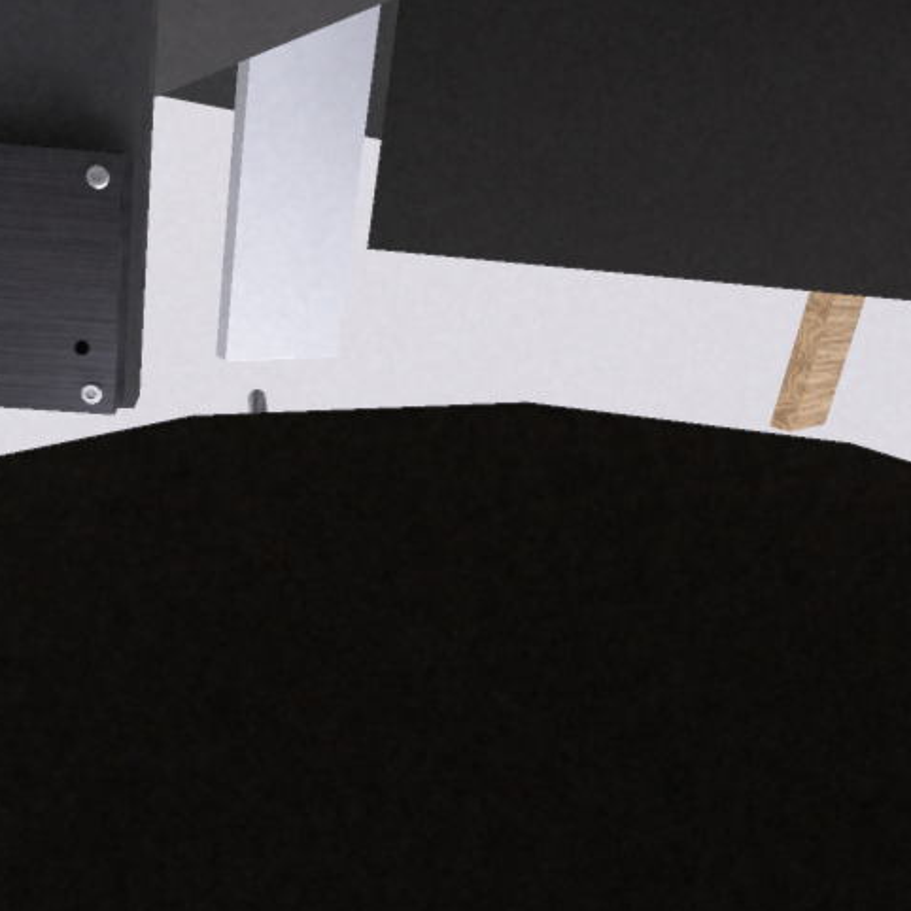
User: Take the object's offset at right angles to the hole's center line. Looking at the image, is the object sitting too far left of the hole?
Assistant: No
